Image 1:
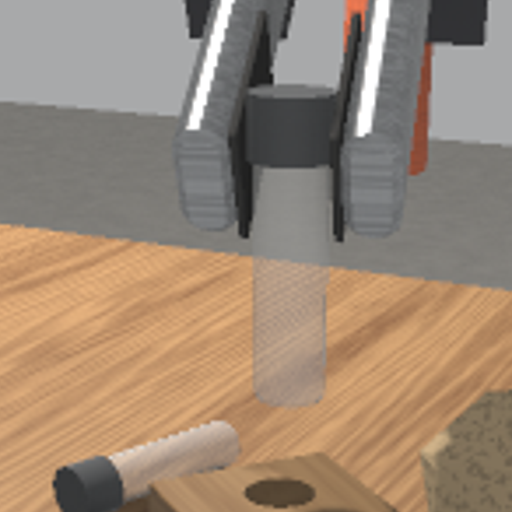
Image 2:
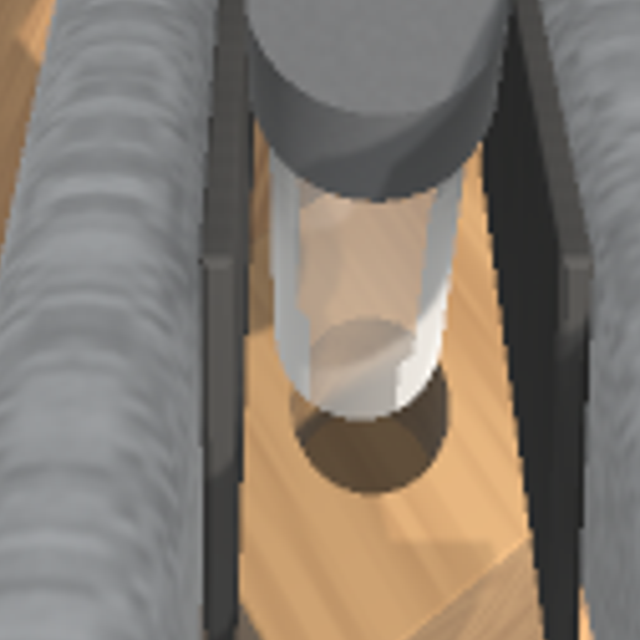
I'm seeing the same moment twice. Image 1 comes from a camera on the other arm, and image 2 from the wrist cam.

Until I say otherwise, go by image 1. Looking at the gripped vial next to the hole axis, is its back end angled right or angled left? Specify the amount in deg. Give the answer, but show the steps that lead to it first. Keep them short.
Tip at (289, 396)
50 mm back along its center line: (292, 115)
If it were straight, that would be at (292, 115)
The difference has a component of 0.0 px right
At about 5.99 px/mm, that's 0.0 / 5.99 = 0.0 mm
Its back end leans asin(0.0 / 50) = 0° that way
So: 0 degrees
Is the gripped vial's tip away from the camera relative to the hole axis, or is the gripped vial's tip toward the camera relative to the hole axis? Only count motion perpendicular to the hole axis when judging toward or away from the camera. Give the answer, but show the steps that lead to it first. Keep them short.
Image 1: tip at (289, 396), hole at (279, 492)
Image 2: tip at (357, 330), hole at (370, 403)
Let g be the gap along the axis, d the offset away from image 1's camera, and s the offset to the right in image 1
s ≈ 1.5 mm
In image 1 it looks 17.4 mm out along the axis: 0.91 g + 0.41 d = 17.4
In image 2 it looks 4.7 mm out along the axis: 0.3 g - 0.92 d - 0.24 s = 4.7
Solving: g = 18.8 mm, d = 0.6 mm
So: Away
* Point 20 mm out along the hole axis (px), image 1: (280, 391)
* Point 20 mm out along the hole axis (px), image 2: (376, 313)
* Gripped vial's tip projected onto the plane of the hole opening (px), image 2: (353, 414)
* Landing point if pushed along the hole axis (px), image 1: (288, 491)
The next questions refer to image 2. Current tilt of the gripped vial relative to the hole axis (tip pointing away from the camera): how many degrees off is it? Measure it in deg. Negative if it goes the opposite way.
0
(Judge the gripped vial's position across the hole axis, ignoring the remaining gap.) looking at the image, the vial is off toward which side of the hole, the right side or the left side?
the left side
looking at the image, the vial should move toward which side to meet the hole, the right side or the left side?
the right side
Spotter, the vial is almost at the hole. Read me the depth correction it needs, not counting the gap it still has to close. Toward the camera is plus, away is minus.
-1.0 mm
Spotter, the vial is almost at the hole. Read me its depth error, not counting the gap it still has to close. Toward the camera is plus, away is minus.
+1.0 mm
